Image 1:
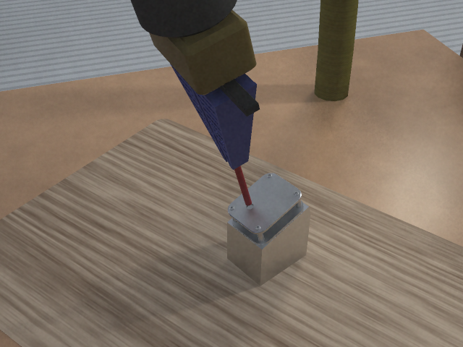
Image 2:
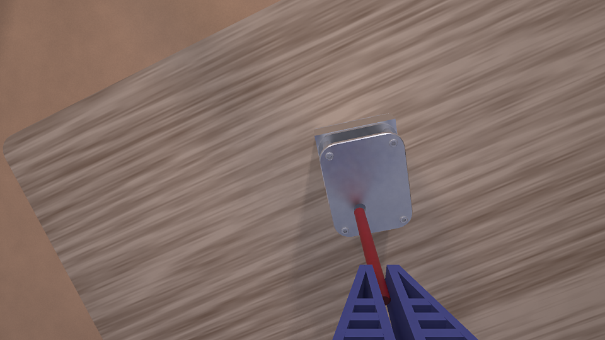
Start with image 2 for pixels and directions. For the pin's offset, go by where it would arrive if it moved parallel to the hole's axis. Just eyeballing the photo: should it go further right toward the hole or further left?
It should go further right.
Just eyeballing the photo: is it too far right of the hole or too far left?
It's too far left.
